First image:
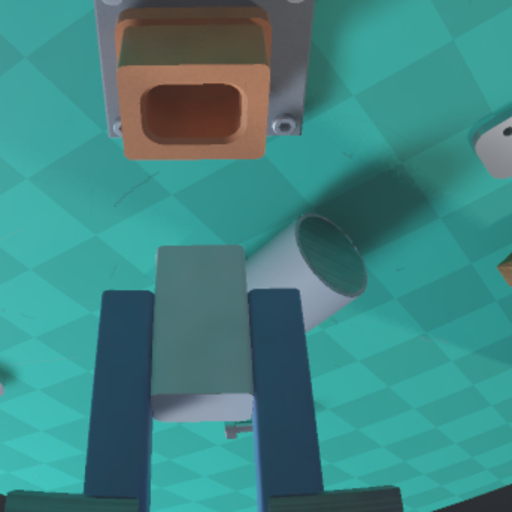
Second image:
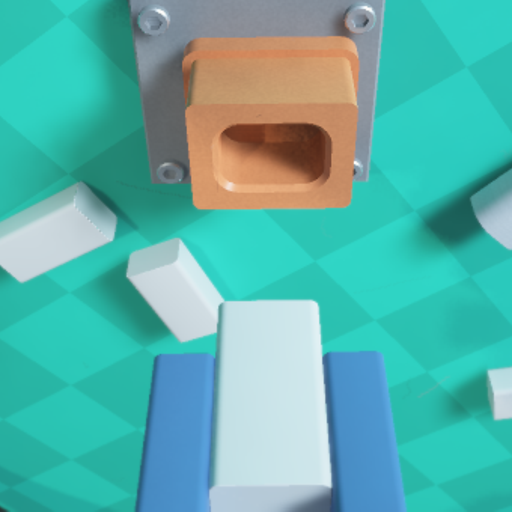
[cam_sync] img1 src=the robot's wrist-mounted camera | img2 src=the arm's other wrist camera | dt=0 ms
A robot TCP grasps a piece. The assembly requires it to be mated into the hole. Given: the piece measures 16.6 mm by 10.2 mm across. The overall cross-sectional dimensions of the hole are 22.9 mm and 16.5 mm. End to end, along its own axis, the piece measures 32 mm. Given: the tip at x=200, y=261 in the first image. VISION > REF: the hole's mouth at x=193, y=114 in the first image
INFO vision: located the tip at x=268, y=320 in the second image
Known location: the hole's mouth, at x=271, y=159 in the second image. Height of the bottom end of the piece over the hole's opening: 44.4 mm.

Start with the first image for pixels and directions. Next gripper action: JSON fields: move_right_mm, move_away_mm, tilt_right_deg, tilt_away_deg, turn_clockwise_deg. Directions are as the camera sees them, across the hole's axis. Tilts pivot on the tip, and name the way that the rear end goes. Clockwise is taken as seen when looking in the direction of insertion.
{"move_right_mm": -1.2, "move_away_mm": -1.0, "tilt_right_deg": 0, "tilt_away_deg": 0, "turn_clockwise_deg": 0}
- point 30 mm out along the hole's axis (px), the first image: x=194, y=205
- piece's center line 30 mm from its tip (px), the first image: x=202, y=399
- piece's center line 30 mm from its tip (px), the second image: x=270, y=491
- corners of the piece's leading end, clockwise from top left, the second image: x=217, y=300, x=318, y=299, x=316, y=338, x=220, y=340
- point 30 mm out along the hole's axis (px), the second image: x=274, y=261
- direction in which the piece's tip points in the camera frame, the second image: [-0.01, -0.62, 0.78]
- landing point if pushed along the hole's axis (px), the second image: x=266, y=155
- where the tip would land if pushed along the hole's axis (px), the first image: x=198, y=118
